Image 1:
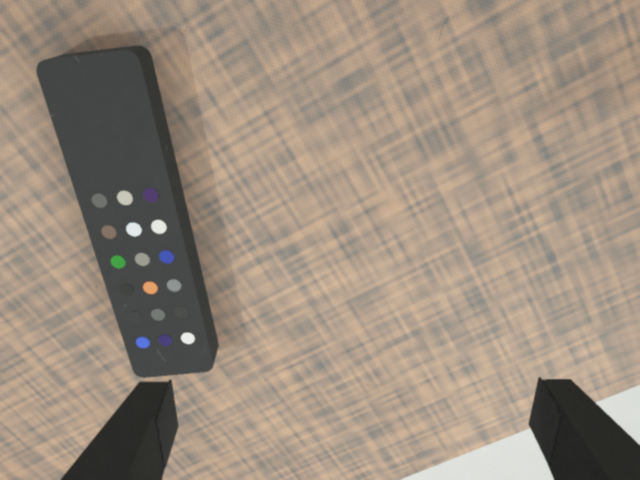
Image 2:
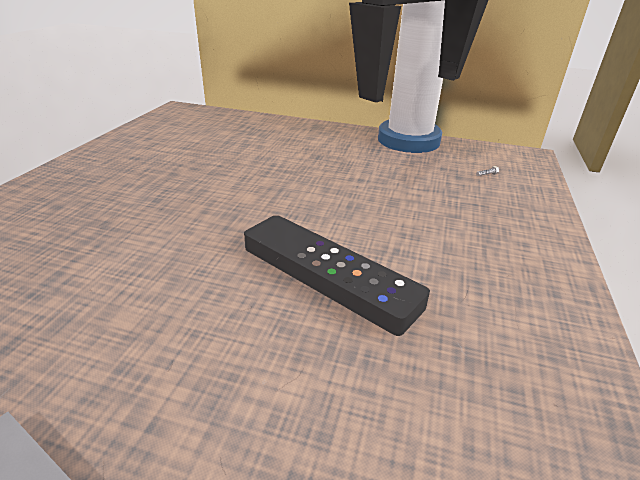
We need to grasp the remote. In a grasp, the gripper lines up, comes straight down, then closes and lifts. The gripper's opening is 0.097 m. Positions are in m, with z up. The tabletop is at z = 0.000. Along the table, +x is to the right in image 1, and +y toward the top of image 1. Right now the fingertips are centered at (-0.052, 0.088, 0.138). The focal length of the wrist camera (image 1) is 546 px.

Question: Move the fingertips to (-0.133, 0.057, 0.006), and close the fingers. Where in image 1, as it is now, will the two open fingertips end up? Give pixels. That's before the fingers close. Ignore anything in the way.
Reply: (83, 271) and (272, 270)

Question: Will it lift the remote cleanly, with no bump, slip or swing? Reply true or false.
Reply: true

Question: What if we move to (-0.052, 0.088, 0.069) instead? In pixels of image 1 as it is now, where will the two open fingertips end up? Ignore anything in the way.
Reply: (216, 277) and (468, 276)

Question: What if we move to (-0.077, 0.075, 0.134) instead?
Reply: (96, 428) and (432, 426)

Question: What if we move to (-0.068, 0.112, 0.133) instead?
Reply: (108, 319) and (480, 317)

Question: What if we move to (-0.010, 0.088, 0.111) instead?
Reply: (328, 342) and (634, 340)

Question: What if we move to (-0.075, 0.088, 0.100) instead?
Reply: (131, 323) and (422, 321)

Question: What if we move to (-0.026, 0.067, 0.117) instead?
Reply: (278, 409) and (578, 407)
